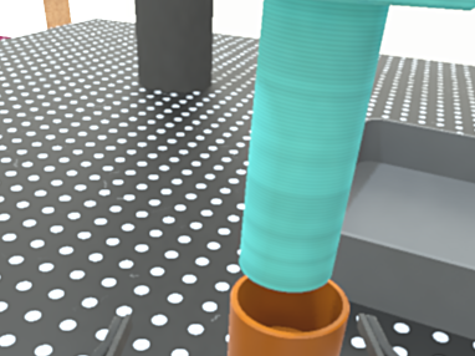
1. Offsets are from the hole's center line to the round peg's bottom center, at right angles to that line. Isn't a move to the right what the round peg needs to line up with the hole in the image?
Yes
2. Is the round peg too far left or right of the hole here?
left
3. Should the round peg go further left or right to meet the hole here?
right
